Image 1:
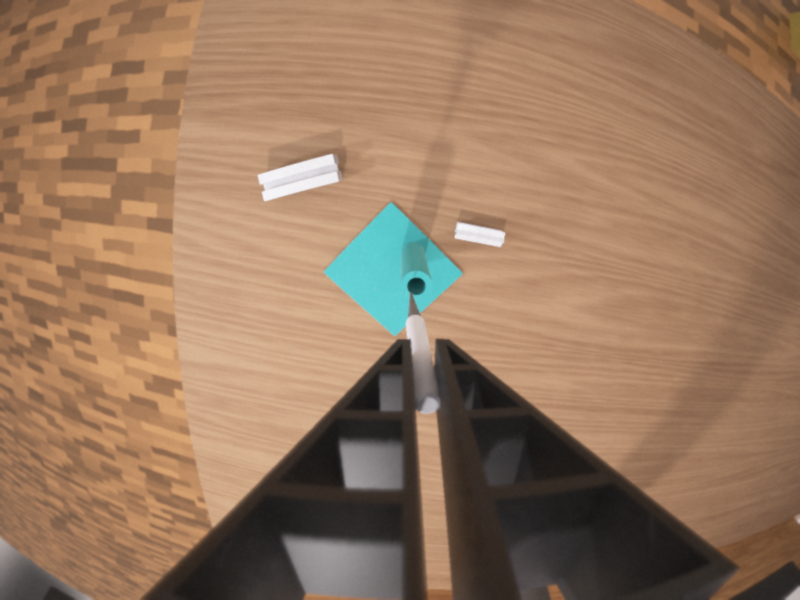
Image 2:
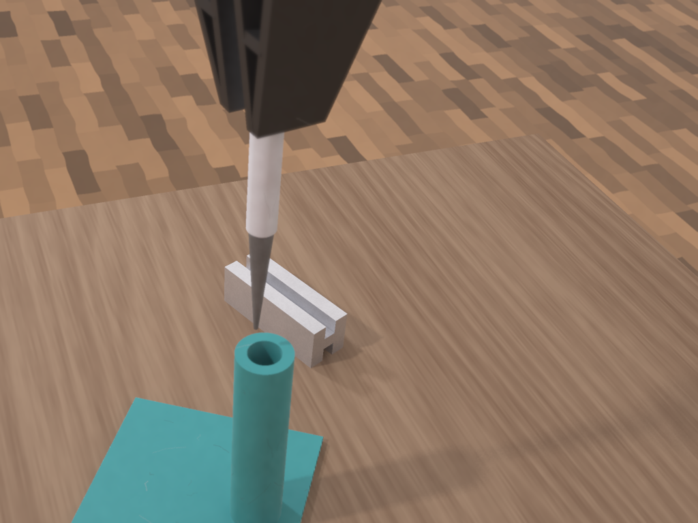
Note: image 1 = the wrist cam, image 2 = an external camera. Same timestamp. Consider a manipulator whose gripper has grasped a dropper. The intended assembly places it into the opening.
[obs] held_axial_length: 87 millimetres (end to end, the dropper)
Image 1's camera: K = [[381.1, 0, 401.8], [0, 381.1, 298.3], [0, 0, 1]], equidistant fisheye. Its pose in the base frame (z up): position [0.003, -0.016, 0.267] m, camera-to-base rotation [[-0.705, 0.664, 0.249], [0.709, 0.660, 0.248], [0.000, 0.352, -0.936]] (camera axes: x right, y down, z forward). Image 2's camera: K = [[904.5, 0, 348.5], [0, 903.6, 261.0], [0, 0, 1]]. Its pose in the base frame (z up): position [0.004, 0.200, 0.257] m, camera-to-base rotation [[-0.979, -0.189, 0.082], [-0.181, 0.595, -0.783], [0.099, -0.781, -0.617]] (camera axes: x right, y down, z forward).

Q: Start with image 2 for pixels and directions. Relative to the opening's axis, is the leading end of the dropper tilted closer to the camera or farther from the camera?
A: Farther
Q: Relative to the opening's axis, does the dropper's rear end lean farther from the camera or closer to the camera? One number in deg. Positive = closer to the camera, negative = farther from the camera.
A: 2
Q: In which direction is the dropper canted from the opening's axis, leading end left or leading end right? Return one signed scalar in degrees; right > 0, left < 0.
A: 0
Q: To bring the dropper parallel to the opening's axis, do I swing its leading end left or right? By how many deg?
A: 0 degrees
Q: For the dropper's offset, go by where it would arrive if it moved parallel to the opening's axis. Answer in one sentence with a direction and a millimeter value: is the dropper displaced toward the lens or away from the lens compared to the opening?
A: It is displaced 1.7 mm away from the lens.
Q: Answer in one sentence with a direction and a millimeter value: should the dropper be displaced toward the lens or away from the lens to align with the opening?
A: It should be displaced 1.7 mm toward the lens.
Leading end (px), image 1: [410, 293]
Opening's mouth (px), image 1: [416, 286]
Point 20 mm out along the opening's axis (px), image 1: [418, 300]
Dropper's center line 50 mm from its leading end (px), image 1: [418, 343]
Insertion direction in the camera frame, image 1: [0.00, -0.35, 0.94]
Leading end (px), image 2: [255, 328]
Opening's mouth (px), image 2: [264, 353]
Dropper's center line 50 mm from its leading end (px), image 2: [264, 169]
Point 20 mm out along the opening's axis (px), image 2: [268, 295]
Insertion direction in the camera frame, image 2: [-0.10, 0.78, 0.62]
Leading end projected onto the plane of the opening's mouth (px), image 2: [254, 348]
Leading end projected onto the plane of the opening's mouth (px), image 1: [410, 288]
